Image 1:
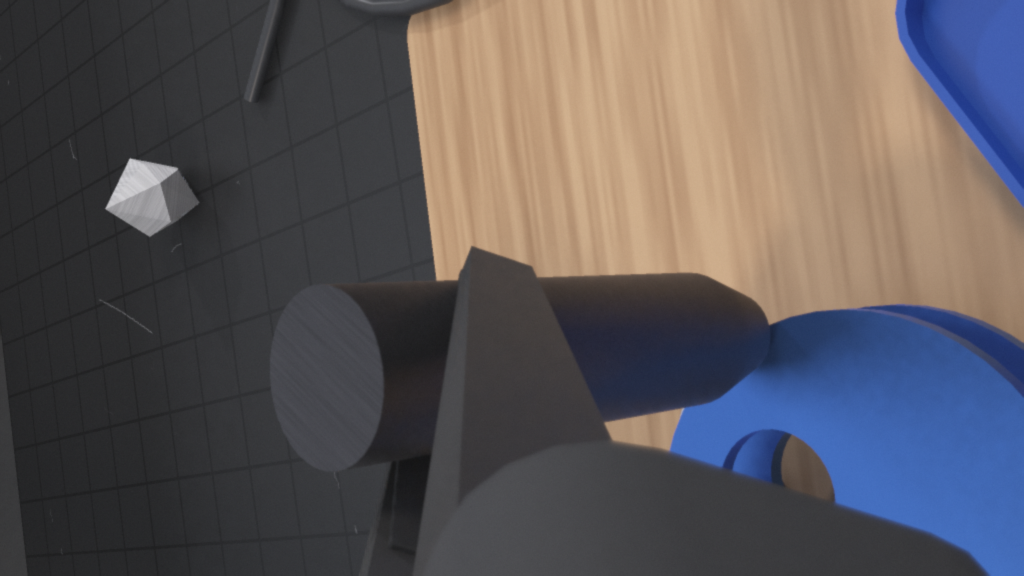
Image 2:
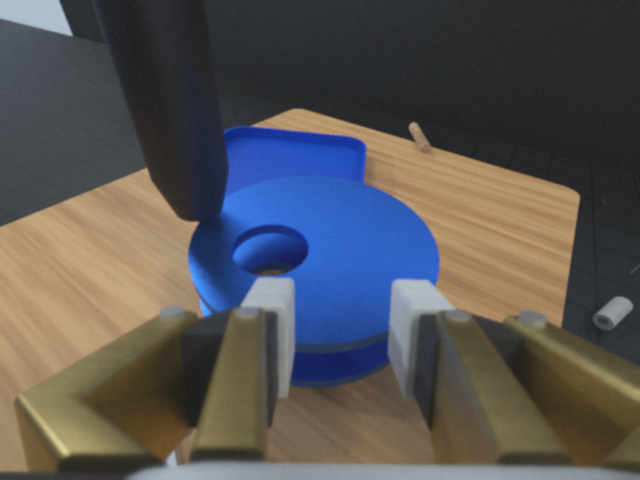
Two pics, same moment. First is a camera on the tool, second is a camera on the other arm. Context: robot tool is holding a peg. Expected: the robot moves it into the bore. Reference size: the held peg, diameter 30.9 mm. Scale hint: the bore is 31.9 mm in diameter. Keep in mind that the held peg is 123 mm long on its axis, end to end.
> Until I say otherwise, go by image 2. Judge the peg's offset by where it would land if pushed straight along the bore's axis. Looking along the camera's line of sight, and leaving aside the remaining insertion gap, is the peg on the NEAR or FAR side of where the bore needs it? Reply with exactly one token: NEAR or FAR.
FAR
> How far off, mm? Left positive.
26.5 mm
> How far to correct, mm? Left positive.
-26.5 mm
